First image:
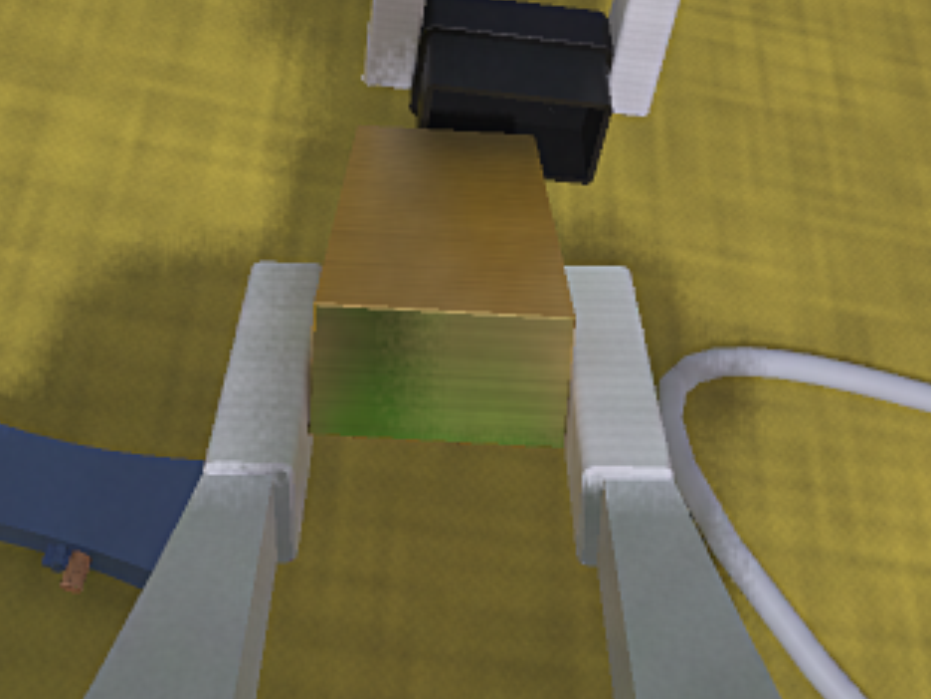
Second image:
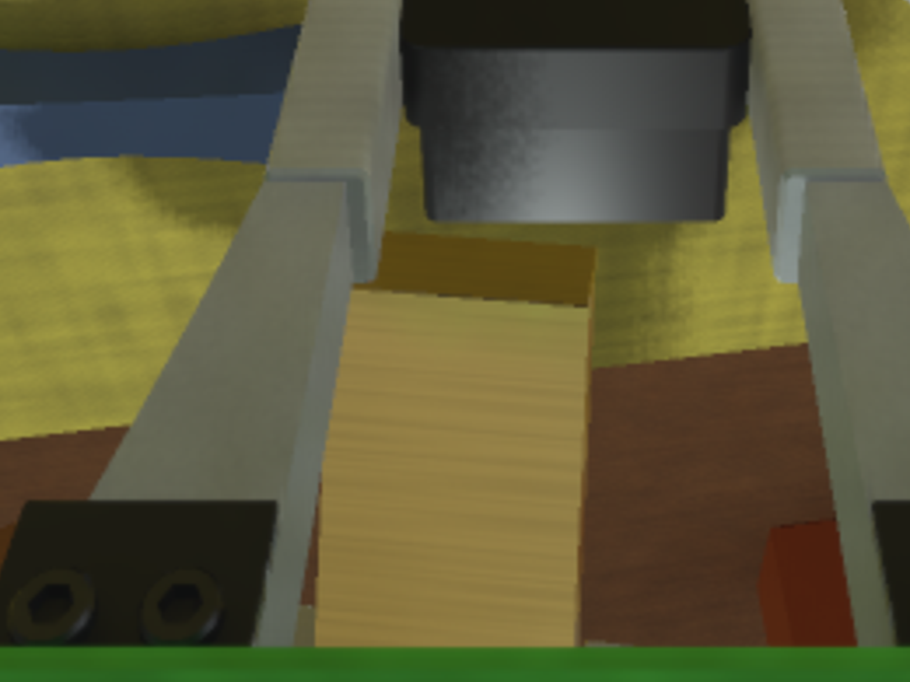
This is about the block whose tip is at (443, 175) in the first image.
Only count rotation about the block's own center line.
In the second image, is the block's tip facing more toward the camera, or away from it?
toward
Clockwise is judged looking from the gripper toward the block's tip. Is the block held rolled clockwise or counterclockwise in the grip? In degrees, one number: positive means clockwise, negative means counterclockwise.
3
